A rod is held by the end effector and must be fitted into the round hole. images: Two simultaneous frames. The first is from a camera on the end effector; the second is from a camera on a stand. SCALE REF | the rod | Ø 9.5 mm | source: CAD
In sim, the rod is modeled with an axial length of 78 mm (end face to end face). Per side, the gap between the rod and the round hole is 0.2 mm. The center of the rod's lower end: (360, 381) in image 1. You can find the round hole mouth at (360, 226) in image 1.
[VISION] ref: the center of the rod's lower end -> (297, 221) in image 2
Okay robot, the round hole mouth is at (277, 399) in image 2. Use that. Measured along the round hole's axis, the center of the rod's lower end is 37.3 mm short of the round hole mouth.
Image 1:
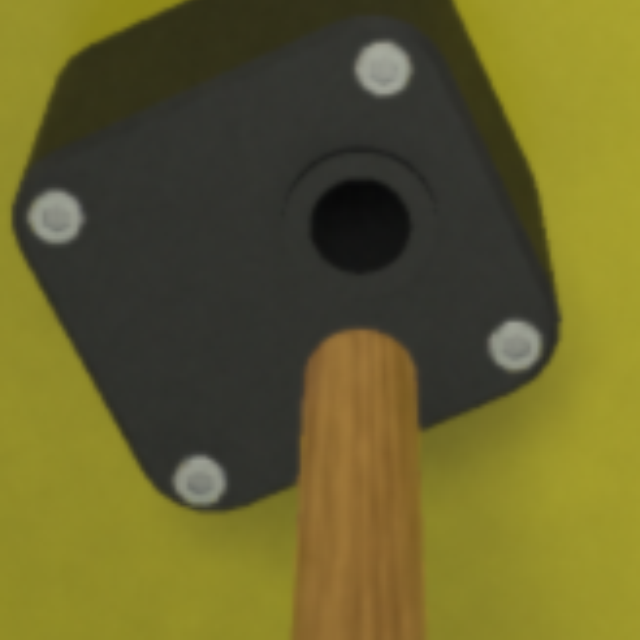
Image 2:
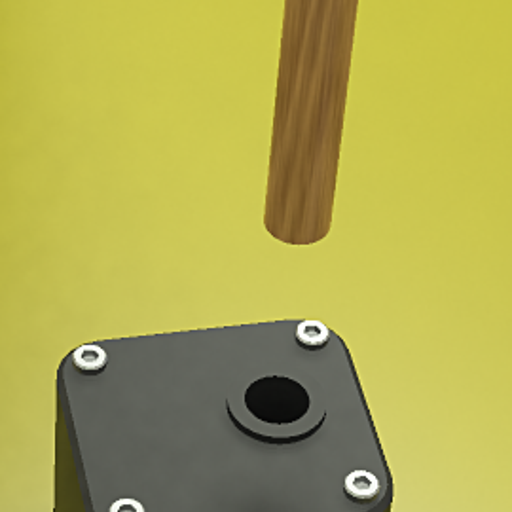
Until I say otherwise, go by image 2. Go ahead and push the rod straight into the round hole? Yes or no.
Yes. It's lined up and straight, so push it straight in.
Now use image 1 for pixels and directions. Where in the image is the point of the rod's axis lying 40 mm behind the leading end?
(359, 609)
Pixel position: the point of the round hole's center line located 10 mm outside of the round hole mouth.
(360, 263)
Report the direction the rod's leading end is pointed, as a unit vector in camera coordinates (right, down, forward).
[-0.01, -0.42, 0.91]
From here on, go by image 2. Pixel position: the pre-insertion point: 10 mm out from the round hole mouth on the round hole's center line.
(282, 354)
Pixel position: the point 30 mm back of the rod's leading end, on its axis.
(315, 57)
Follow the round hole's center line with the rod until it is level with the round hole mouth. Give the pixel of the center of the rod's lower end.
(277, 400)
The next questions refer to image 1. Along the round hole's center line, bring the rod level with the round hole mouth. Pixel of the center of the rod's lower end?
(360, 227)
